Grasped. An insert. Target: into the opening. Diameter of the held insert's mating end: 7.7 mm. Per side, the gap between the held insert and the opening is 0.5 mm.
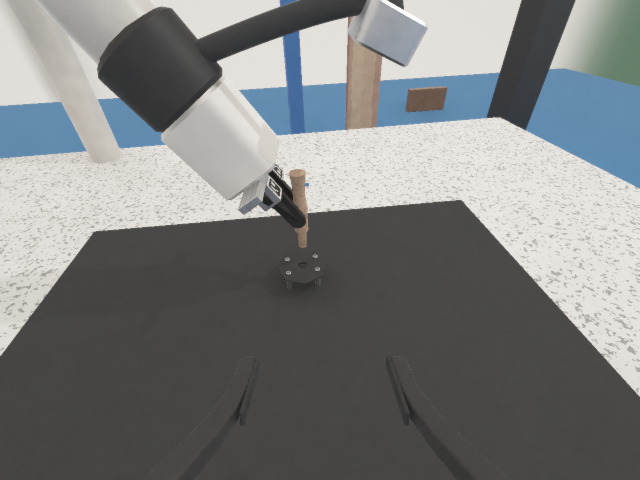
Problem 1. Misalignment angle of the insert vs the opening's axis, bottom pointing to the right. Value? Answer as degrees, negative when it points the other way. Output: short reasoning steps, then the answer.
Bottom at [302, 245]
50 mm back along its center line: [299, 198]
If it were straight, that would be at [299, 198]
The difference has a component of 0.0 px to the right
At about 1.22 px/mm, that's 0.0 / 1.22 = 0.0 mm
Its back end leans asin(0.0 / 50) = 0° that way
So: 0
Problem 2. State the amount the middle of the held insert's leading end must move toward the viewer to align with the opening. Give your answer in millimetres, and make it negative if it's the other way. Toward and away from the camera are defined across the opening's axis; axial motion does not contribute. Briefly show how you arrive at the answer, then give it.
Bottom at [302, 245], opening at [303, 265]
Gap along the axis ≈ 21.2 mm
Pushed straight in, it lands at [304, 262]
Its miss has a component of 2.8 px away from the viewer
Scale that way ≈ 0.71 px/mm
Offset = 2.8 / 0.71 = 3.9 mm
So: 3.9
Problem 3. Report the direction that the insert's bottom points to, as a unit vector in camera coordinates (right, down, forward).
[0.03, 0.78, 0.62]
